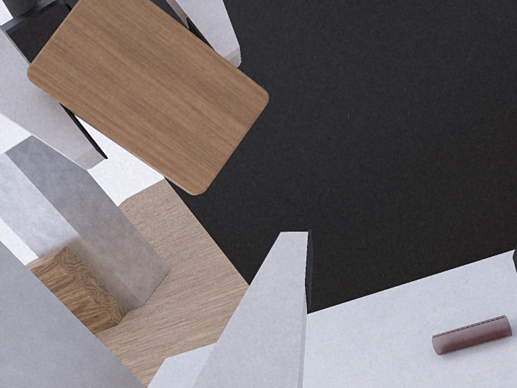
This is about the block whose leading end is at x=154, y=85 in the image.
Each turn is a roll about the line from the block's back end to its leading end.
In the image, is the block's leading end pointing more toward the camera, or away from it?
Toward

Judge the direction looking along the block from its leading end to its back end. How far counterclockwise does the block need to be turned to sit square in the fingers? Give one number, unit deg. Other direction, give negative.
-18
